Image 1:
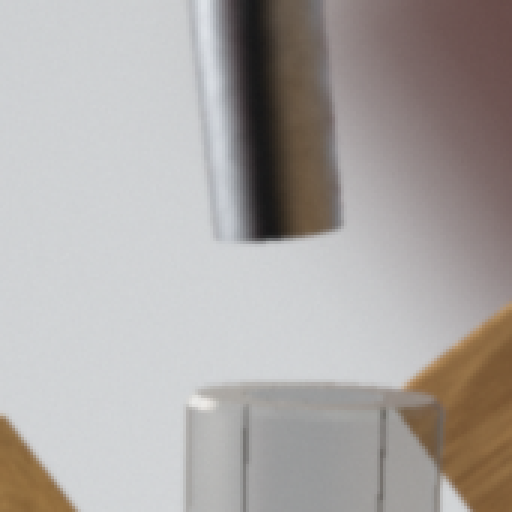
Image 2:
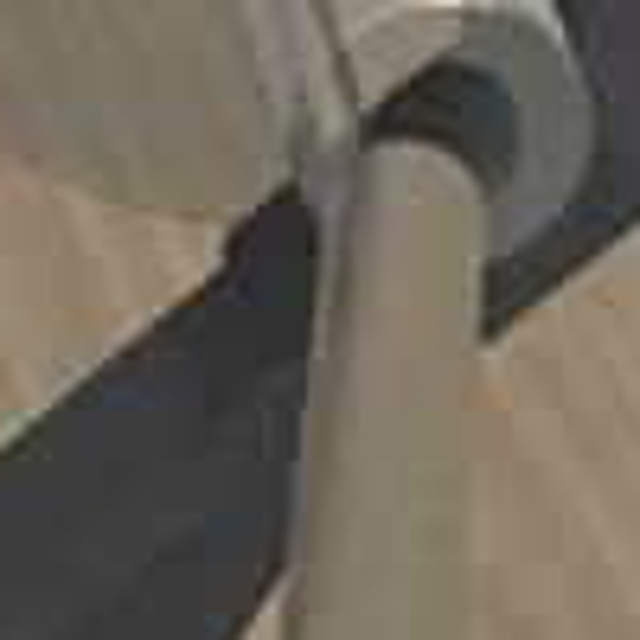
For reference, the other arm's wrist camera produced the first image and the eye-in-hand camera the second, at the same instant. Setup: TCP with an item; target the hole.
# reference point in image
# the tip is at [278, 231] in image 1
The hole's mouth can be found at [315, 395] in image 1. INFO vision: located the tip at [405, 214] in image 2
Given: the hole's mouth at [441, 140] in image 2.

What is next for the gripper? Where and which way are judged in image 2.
Tilt the item's back end 8° to the right and 4° away from the viewer, pivoting on its tip. Shift the item 2.2 mm to the right and 0.9 mm away from the viewer. Then slide it straight in.
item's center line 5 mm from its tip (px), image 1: [266, 110]
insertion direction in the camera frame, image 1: [-0.03, 0.96, 0.29]
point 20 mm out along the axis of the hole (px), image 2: [522, 368]
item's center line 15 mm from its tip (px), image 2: [392, 391]
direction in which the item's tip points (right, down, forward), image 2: [0.05, -0.48, 0.88]
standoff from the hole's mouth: 7.1 mm
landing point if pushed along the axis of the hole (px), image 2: [381, 139]
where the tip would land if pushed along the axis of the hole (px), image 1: [275, 397]
